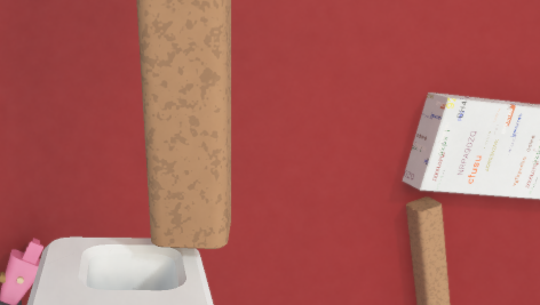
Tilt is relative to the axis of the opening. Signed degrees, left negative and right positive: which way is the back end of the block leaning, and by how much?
-4.7°
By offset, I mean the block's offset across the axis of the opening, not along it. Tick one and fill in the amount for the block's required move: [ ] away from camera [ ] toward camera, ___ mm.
Toward camera, 10 mm
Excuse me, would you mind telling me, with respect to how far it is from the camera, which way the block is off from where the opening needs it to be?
Too far from the camera
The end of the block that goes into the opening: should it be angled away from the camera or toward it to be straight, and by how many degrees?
Toward the camera, 2.7°
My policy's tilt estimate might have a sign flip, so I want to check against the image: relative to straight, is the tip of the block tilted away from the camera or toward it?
The tip is tilted away from the camera.
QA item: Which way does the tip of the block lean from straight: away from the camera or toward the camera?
The tip leans 2.7° away from the camera.
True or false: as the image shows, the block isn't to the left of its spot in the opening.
True
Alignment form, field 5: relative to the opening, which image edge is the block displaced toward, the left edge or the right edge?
Right edge
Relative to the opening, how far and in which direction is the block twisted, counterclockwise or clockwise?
It's twisted 12.6° clockwise.
